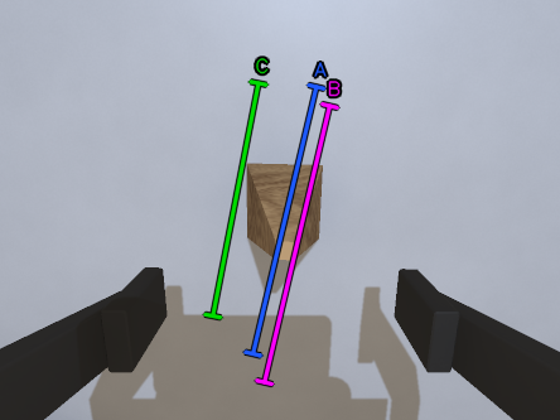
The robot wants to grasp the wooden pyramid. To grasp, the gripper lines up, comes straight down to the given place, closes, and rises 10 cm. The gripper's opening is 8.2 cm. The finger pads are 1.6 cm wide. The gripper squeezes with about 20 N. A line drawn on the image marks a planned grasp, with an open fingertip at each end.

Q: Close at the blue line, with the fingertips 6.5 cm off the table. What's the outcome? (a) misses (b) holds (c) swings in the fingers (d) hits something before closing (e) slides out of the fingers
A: b
